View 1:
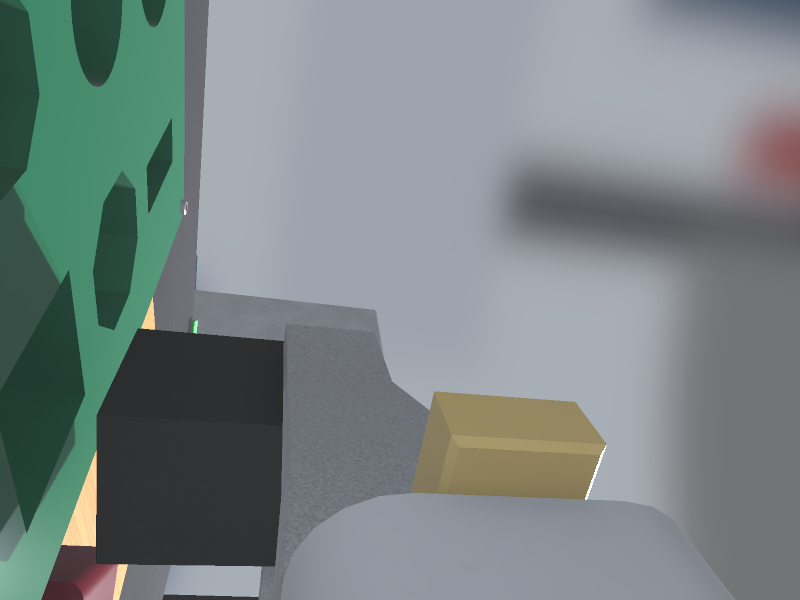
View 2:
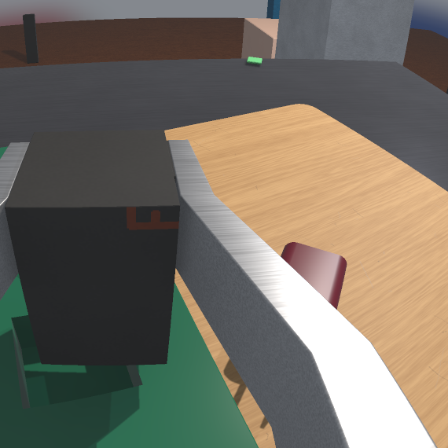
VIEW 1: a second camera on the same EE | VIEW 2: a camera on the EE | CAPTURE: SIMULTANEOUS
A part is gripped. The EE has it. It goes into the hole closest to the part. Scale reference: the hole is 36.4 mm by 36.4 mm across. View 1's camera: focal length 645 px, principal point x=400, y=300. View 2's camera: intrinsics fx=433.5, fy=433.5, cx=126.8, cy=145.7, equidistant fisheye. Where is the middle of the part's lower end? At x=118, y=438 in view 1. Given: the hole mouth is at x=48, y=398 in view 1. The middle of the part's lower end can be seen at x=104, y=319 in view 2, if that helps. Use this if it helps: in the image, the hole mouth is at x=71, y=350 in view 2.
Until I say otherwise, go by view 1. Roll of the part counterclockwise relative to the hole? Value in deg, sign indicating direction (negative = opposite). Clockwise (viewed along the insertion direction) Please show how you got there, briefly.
Across its tip, its midline runs from x=116, y=503 to x=119, y=366
Matched to the hole, that would run from x=121, y=488 to x=114, y=380
So it's rolled about 15° clockwise
Final answer: -15
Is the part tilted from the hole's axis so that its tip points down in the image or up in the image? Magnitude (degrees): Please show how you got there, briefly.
Tip at x=118, y=438
30 mm back along its center line: x=262, y=445
If it were straight, that would be at x=262, y=448
The difference has a component of 2.3 px up in the image
At about 4.66 px/mm, that's 2.3 / 4.66 = 0.5 mm
Its tail end leans asin(0.5 / 30) = 1° that way, so its tip points down in the image
Final answer: Down, 1°
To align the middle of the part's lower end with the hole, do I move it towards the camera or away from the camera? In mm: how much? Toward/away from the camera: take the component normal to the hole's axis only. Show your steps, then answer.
View 1: tip at x=118, y=438, hole at x=48, y=398
View 2: tip at x=104, y=319, hole at x=71, y=350
Let g be the gap along the axis, d the offset away from view 1's camera, and s the offset downward in view 1
s ≈ 7.0 mm
In view 1 it looks 14.3 mm out along the axis: 0.96 g + 0.29 d - 0.01 s = 14.3
In view 2 it looks 11.8 mm across the axis (right is positive): 0.74 d + 0.67 s = 11.8
Solving: g = 12.1 mm, d = 9.6 mm
Final answer: Towards, 9.6 mm
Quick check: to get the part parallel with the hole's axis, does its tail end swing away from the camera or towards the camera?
Towards
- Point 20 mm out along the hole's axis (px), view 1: x=154, y=406
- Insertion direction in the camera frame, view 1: [-0.98, -0.11, -0.18]
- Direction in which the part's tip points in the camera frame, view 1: [-0.97, -0.10, -0.22]
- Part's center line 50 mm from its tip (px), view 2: x=96, y=180
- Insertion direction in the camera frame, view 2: [0.02, 0.87, 0.49]
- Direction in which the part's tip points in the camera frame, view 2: [0.01, 0.89, 0.46]
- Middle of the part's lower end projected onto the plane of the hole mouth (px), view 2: x=106, y=341
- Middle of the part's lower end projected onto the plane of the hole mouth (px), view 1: x=57, y=434
